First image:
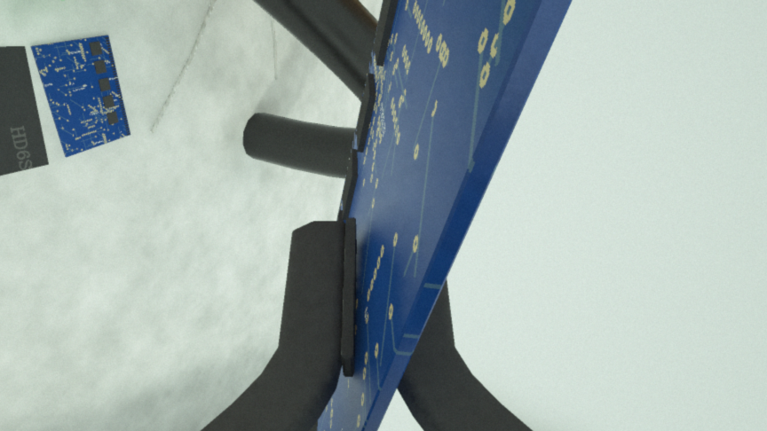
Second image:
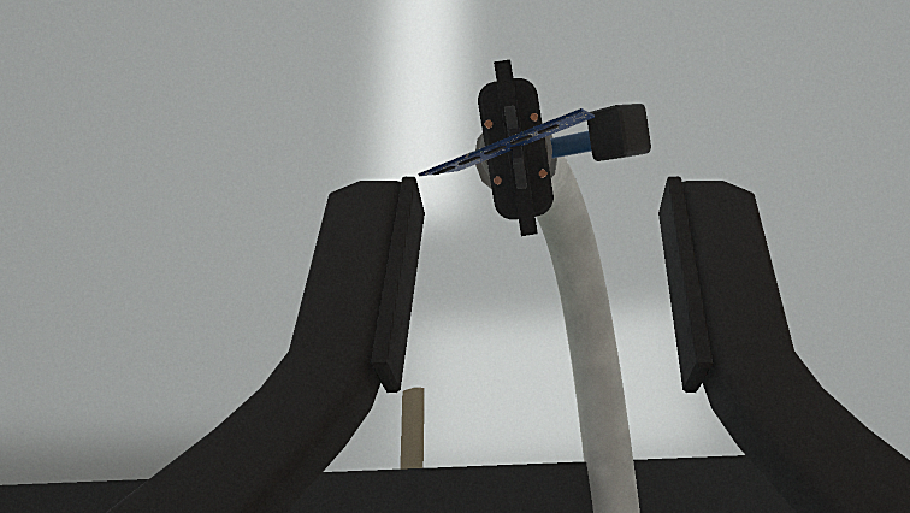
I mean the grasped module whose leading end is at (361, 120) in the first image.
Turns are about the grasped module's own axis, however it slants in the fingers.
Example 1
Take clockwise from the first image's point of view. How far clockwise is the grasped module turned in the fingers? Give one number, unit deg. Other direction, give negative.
12
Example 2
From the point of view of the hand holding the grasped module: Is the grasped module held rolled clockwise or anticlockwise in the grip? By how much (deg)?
Clockwise, 12°
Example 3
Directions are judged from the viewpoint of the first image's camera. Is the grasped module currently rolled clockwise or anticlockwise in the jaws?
Clockwise
